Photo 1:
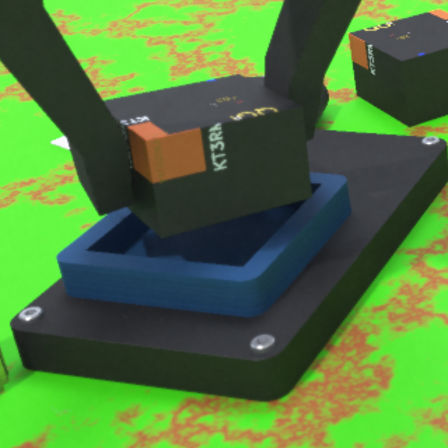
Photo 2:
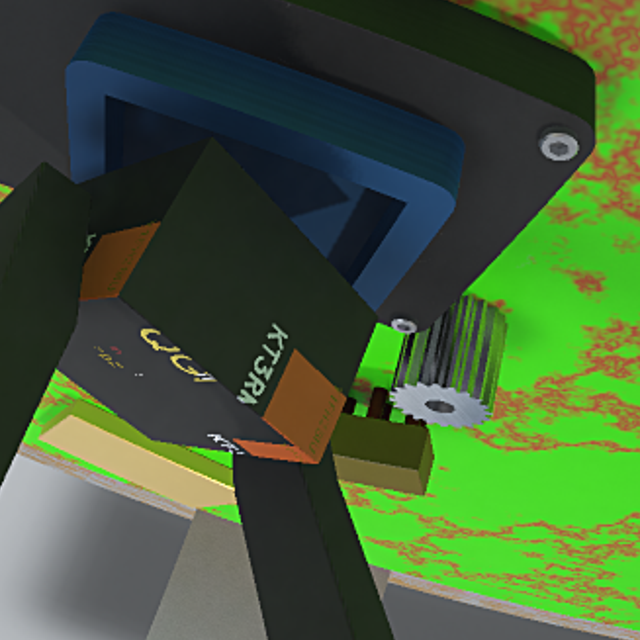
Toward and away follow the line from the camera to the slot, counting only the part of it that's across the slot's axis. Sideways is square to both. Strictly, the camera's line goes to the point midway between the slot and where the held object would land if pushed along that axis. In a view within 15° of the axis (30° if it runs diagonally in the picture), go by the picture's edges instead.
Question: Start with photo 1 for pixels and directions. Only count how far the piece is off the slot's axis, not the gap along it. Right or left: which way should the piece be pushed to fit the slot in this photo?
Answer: It should be pushed to the left.

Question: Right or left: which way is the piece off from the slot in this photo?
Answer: It's off to the right.

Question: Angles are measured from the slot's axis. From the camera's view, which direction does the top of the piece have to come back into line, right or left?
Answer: Left

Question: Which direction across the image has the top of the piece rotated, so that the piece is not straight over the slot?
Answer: Right

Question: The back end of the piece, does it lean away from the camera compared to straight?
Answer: Yes

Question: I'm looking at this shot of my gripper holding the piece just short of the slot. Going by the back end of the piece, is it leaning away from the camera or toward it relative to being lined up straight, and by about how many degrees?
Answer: Away from the camera, 5°

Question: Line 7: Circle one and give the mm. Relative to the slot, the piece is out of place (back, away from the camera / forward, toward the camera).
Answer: Back, away from the camera, 1.1 mm

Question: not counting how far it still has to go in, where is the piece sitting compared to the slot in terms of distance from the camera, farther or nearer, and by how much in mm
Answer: farther, 1.1 mm
